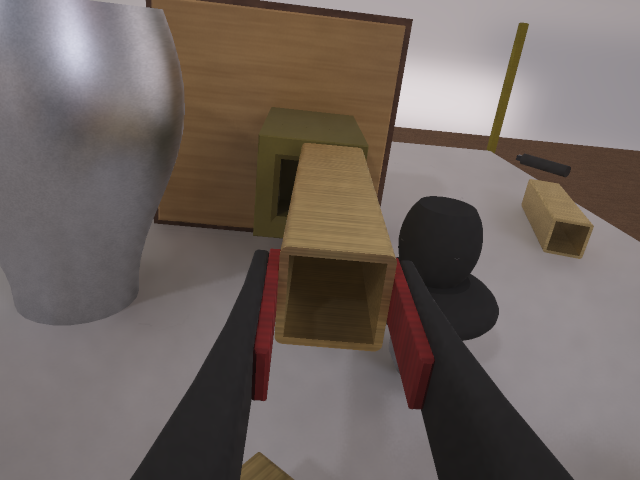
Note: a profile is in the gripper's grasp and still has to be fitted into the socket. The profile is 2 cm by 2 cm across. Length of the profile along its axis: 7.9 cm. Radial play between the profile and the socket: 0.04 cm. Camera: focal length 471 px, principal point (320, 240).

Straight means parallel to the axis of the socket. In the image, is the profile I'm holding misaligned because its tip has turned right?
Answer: Yes
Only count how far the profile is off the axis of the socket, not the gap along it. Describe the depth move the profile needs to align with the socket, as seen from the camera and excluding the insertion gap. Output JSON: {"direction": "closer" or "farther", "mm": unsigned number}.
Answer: {"direction": "farther", "mm": 7}
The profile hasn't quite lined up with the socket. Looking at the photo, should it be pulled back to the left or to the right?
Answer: It should be pulled back to the left.
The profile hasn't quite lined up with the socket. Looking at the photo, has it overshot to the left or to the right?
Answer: It has overshot to the right.
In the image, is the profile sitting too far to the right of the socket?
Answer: Yes
